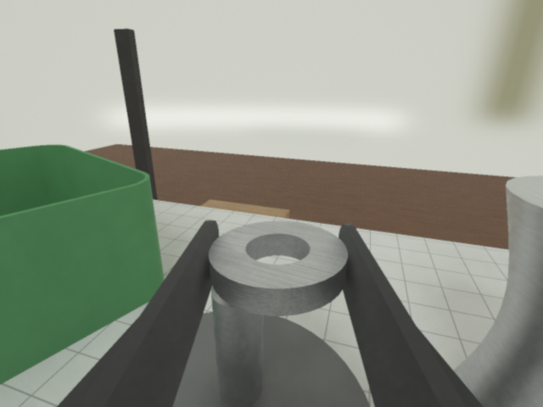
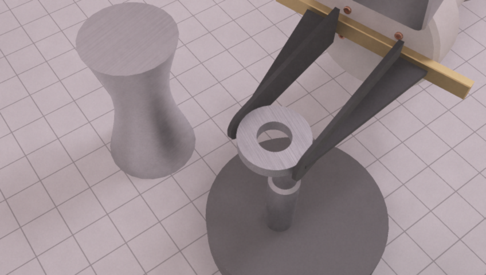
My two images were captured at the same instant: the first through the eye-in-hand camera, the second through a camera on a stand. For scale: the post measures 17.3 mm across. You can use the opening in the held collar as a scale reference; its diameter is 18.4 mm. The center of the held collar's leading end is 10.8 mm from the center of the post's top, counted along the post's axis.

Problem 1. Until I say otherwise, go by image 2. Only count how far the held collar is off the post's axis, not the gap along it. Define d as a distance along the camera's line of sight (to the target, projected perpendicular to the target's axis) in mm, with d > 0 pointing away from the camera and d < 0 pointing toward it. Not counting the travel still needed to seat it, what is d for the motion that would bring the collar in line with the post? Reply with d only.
-13

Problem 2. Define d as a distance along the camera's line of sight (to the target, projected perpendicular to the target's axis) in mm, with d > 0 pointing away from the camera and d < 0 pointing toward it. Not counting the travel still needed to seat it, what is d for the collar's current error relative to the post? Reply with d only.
13

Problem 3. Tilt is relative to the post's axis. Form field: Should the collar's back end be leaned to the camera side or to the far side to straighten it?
The back end should be leaned 3° to the far side.

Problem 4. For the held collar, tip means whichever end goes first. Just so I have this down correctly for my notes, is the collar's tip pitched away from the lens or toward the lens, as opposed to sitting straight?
Away
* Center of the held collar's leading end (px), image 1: (277, 271)
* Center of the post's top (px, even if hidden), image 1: (237, 284)
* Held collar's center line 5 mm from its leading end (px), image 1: (277, 256)
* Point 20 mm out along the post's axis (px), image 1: (235, 230)
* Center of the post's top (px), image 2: (284, 178)
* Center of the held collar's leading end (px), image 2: (273, 144)
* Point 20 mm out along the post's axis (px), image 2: (287, 158)
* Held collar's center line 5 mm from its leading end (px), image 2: (274, 139)
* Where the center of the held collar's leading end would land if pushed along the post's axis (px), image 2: (272, 155)
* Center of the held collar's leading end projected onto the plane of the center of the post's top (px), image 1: (277, 300)

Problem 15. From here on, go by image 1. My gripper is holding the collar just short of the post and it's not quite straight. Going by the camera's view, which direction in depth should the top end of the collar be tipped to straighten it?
Toward the camera
